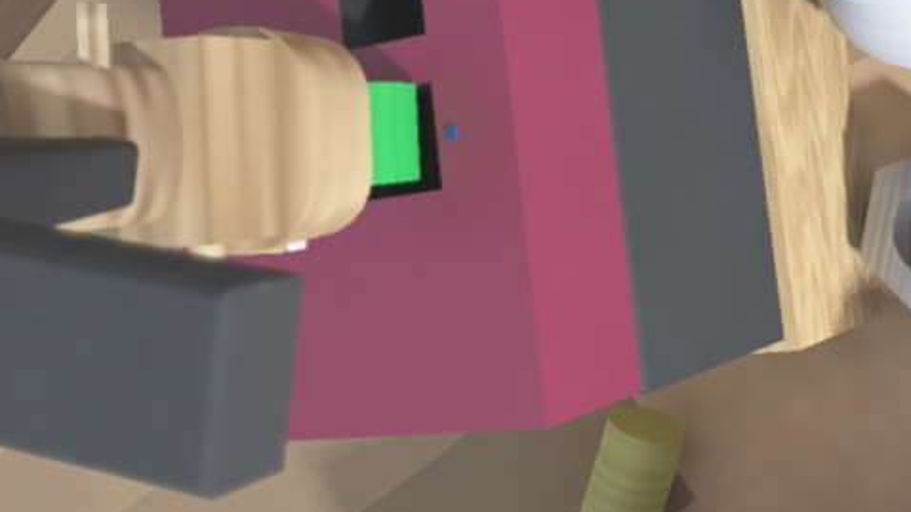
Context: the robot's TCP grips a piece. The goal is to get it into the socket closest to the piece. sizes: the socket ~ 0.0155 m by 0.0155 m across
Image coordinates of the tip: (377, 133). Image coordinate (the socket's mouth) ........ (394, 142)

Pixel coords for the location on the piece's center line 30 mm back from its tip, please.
(220, 140)
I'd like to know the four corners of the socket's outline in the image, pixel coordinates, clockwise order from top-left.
(348, 97), (431, 81), (442, 189), (359, 202)
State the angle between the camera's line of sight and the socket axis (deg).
43°
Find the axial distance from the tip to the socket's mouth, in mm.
1.8 mm
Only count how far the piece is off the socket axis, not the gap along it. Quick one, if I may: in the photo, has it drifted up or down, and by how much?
Up, 1.4 mm
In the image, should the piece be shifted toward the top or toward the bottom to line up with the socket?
Toward the bottom
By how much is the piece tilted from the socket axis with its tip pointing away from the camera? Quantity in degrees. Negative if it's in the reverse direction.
8
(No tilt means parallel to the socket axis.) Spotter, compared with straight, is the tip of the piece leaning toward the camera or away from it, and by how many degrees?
Away from the camera, 8°
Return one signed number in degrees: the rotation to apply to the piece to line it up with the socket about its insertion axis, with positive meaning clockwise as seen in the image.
-5
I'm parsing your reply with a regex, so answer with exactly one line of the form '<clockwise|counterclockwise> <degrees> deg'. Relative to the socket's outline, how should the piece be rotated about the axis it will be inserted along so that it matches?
counterclockwise 5 deg
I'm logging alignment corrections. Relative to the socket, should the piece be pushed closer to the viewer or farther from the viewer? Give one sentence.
It should be pushed closer to the viewer.
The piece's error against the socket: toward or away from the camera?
Away
